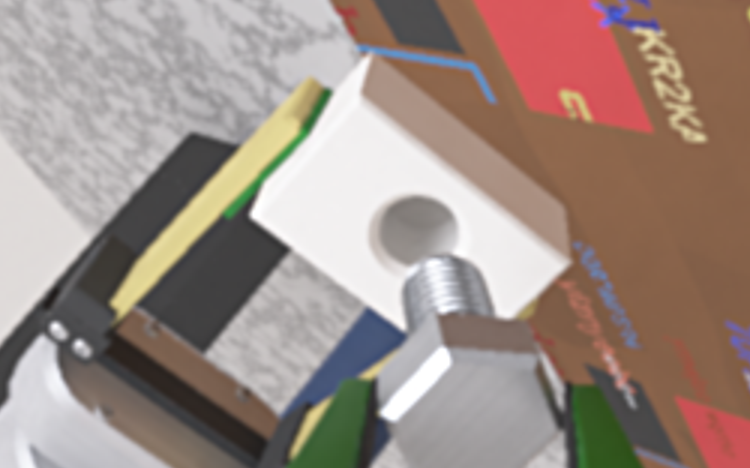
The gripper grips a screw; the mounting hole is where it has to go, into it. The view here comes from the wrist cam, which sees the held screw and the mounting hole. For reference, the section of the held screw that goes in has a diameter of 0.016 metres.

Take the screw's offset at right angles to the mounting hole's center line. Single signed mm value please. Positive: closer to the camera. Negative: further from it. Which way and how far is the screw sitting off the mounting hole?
4.5
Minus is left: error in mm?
5.7 mm
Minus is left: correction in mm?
-5.7 mm
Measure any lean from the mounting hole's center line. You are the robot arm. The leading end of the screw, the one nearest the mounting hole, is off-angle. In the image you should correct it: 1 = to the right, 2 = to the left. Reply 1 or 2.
1
